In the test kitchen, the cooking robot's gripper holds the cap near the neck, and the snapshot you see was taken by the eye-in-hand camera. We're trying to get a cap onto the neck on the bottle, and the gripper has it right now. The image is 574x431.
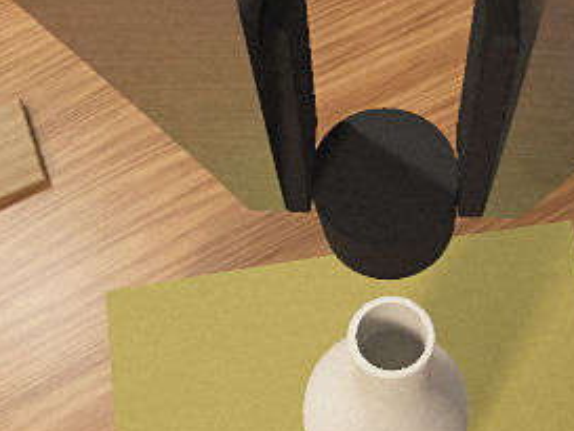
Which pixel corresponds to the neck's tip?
[391, 336]
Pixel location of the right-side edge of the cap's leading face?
[455, 219]
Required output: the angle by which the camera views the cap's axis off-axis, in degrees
19.5°
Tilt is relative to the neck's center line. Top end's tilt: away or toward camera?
toward
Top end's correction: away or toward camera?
away
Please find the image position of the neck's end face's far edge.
[394, 295]
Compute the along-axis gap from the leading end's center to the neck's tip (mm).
19.6 mm
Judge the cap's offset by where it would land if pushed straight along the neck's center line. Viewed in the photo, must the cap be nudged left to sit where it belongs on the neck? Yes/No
No
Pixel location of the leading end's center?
[388, 216]
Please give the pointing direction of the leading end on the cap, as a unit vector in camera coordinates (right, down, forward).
[0.10, 0.22, 0.97]
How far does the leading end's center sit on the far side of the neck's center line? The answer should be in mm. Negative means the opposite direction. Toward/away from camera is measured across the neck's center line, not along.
6.8
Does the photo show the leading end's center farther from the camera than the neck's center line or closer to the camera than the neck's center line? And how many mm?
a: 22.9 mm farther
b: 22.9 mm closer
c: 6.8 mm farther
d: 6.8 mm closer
c
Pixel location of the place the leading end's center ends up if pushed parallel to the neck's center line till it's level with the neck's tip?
[385, 286]
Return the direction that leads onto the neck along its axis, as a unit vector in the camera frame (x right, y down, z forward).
[0.04, 0.35, 0.94]
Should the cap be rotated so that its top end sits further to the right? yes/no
yes
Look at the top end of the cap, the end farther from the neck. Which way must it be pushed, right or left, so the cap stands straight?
Right
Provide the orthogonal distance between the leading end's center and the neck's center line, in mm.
6.9 mm
